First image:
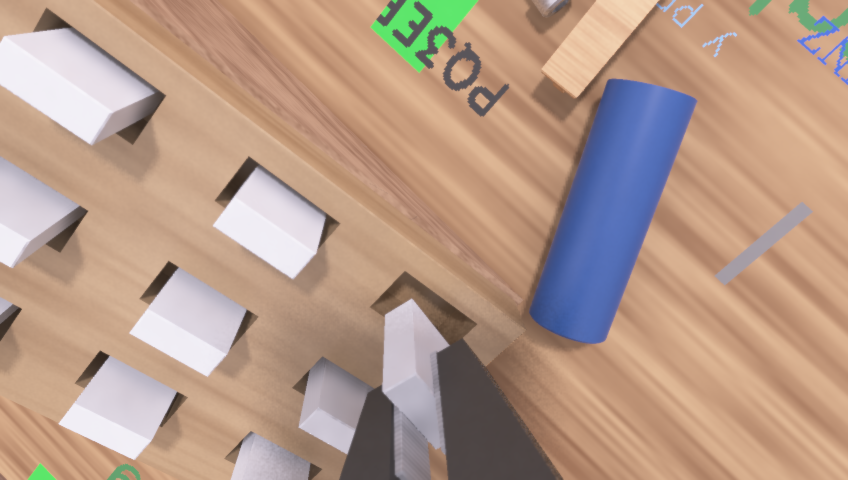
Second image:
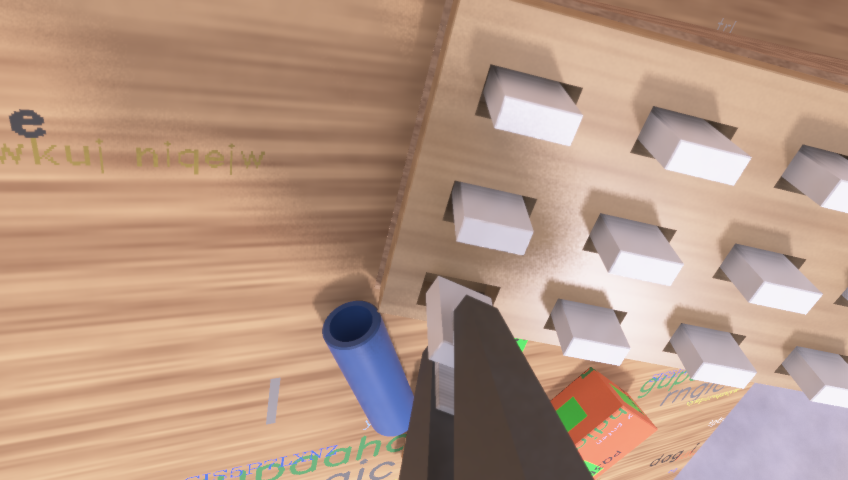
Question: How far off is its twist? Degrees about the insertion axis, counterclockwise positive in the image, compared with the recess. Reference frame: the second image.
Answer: -15

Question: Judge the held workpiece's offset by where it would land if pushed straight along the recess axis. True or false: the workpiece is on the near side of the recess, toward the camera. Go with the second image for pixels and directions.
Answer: True

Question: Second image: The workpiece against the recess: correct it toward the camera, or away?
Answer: away
